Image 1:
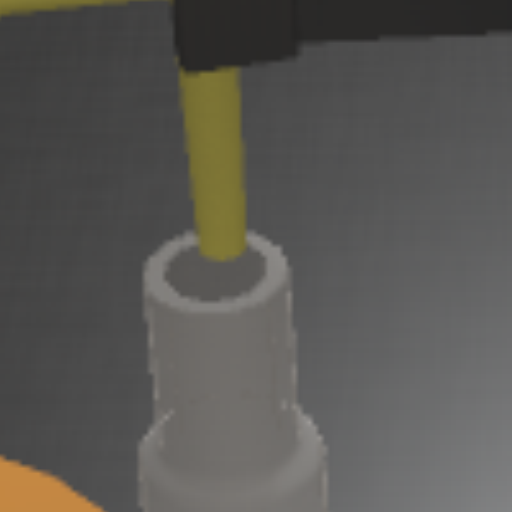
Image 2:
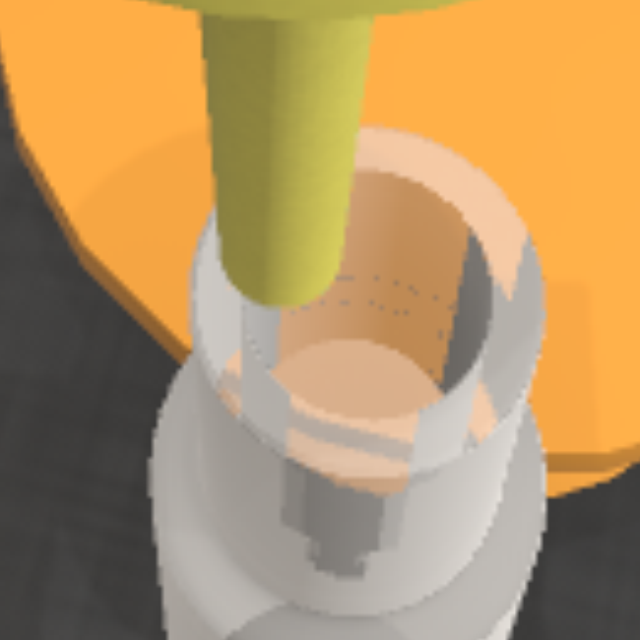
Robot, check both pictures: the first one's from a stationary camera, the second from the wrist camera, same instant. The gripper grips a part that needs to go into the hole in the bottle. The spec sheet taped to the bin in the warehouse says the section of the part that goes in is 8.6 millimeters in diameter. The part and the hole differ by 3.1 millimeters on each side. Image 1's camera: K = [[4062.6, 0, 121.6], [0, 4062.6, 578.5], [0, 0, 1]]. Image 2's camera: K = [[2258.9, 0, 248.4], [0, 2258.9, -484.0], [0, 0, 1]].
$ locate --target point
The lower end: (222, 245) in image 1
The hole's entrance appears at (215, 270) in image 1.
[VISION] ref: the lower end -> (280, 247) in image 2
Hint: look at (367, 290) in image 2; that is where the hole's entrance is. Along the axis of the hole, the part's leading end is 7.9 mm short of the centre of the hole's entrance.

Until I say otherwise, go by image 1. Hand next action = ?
Shift the part 5.0 mm away from the camera. Then push it straight in.

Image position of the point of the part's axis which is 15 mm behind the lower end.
(215, 157)

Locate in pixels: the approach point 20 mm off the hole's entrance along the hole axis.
(206, 155)

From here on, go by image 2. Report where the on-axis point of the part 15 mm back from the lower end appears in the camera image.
(283, 132)

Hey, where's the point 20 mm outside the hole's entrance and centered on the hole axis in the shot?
(382, 146)

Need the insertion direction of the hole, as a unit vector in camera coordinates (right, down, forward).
[0.00, 0.64, 0.77]

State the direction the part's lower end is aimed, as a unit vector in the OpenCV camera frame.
[0.00, 0.64, 0.77]

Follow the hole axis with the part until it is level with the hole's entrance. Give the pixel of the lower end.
(279, 300)

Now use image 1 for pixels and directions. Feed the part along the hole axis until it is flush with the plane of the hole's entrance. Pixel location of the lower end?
(226, 290)
